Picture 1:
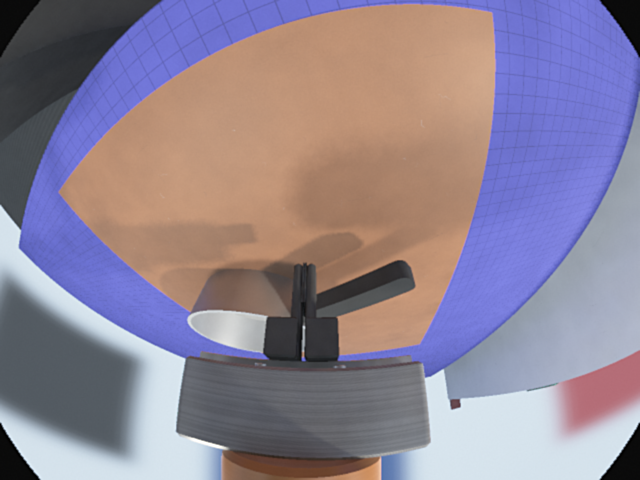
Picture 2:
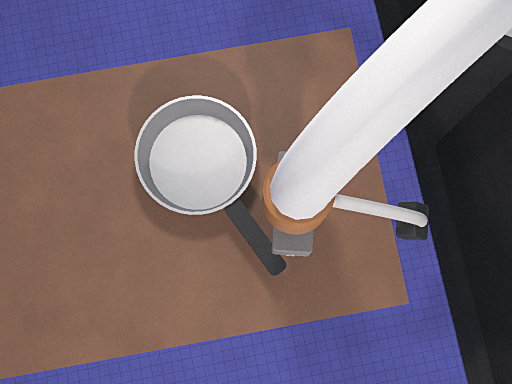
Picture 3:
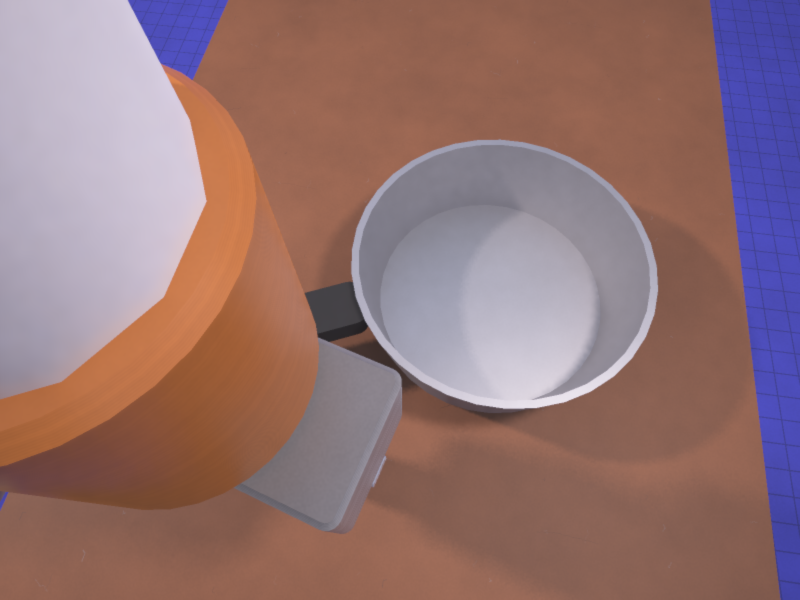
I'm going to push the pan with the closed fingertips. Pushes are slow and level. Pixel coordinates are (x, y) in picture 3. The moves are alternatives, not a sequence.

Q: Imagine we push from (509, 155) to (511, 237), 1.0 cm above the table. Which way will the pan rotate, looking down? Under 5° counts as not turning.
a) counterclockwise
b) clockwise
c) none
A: b

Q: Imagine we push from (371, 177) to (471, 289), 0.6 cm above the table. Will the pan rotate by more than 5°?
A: No

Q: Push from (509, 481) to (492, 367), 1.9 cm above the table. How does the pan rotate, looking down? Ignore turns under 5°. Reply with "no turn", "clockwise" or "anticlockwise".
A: no turn

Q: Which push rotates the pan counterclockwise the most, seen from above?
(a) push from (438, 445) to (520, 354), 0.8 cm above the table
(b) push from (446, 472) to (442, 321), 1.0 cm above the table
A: (a)

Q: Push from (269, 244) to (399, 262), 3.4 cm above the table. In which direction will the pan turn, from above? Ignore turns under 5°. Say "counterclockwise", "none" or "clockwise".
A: none
